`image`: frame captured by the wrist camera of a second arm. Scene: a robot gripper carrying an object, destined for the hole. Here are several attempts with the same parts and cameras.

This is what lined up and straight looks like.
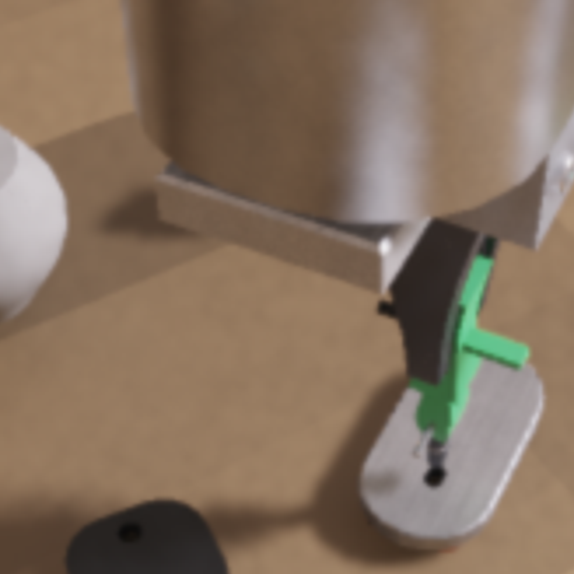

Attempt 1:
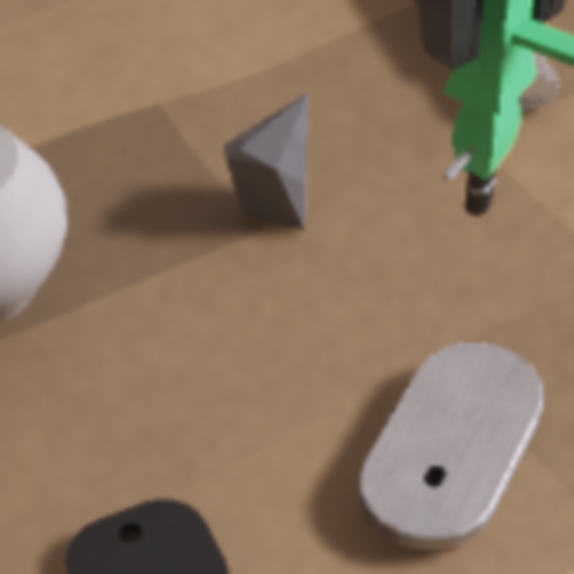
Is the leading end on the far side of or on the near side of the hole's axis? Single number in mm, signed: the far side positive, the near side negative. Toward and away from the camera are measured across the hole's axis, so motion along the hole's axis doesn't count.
-0.5
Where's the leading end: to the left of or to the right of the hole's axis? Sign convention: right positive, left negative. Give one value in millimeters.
2.3
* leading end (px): (478, 205)
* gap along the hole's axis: 59.9 mm

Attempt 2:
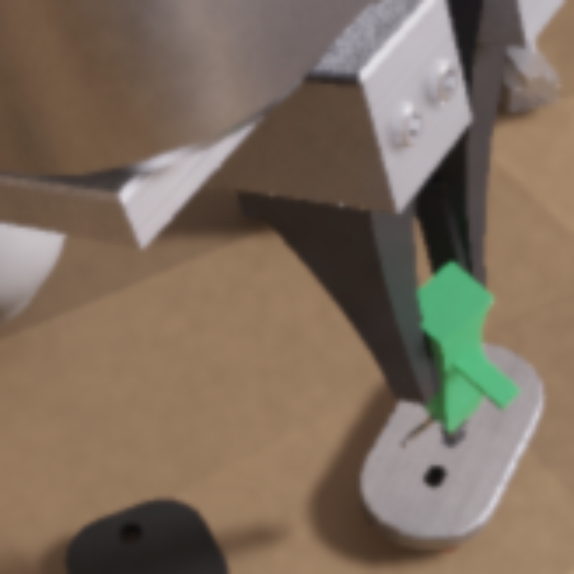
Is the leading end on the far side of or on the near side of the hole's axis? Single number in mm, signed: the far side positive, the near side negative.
-1.7
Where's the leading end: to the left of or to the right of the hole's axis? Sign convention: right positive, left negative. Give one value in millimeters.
2.3
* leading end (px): (454, 436)
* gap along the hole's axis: 12.9 mm

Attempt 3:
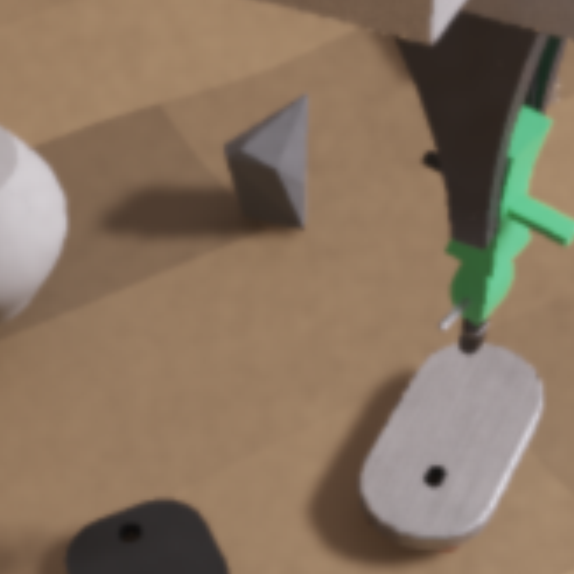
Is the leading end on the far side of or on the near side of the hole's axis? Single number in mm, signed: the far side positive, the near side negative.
0.0
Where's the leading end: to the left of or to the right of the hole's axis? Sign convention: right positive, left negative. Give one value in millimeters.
3.4
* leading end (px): (470, 344)
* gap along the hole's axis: 32.3 mm

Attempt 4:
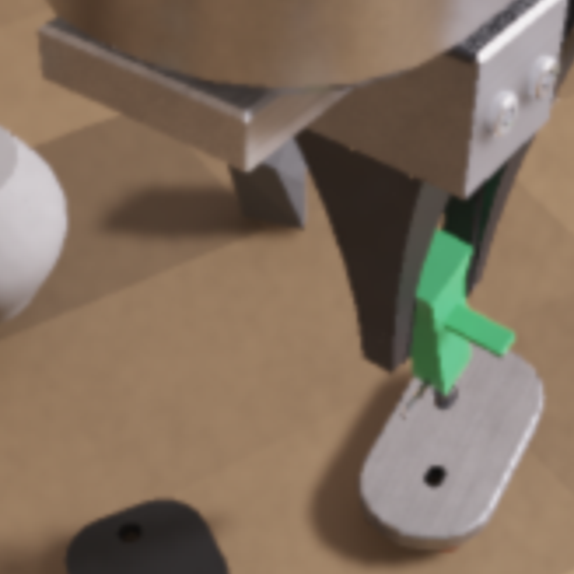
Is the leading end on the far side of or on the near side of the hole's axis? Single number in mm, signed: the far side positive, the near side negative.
1.0
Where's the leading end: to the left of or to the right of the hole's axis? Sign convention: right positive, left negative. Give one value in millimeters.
0.6
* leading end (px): (446, 398)
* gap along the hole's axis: 18.6 mm

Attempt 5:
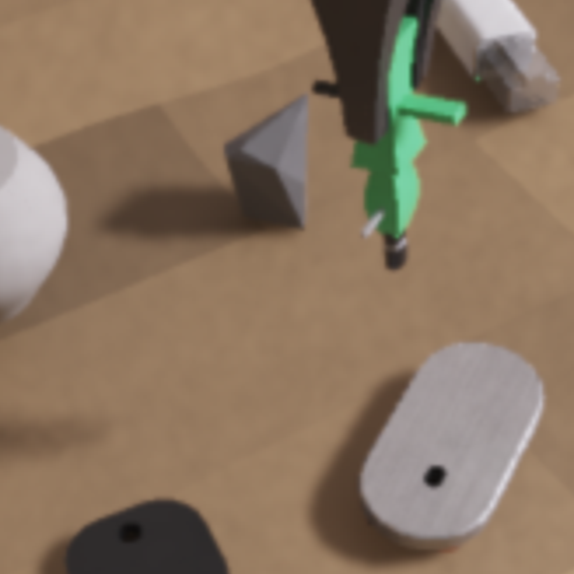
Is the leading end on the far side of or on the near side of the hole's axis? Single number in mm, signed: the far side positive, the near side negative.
19.6
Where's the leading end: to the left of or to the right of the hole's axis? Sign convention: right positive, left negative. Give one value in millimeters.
-8.5
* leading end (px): (396, 262)
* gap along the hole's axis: 28.2 mm

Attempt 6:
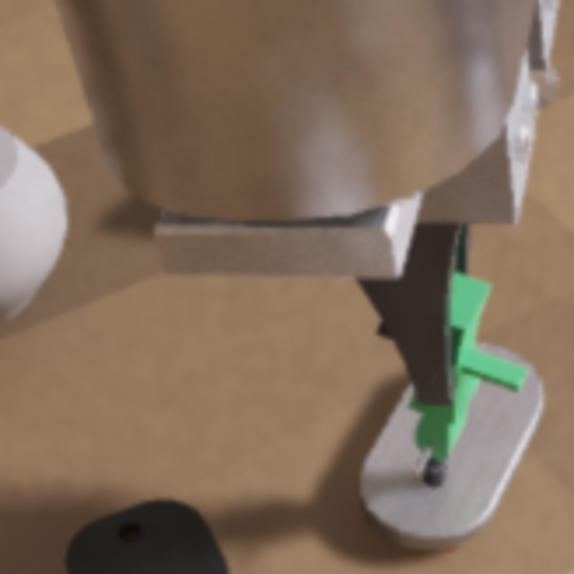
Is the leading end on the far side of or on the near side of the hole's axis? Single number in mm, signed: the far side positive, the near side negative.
0.0
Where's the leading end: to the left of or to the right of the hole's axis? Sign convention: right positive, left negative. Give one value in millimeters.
0.0
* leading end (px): (435, 475)
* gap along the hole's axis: 0.2 mm

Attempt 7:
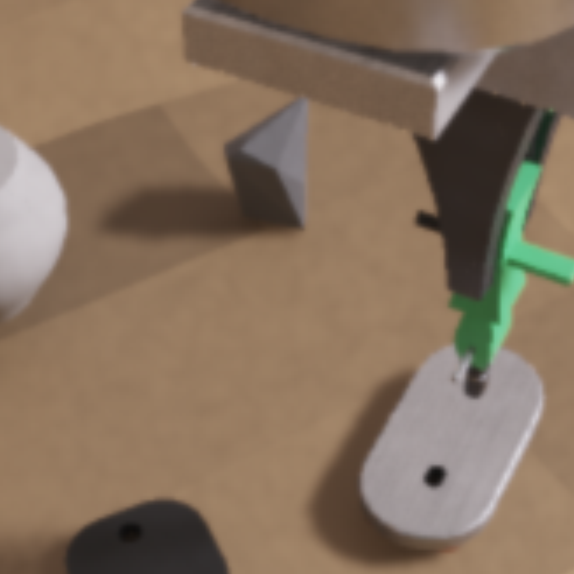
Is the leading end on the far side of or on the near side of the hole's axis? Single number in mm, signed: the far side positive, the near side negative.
-1.2
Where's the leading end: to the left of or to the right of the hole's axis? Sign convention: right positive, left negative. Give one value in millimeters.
4.8
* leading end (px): (475, 388)
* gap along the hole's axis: 24.2 mm
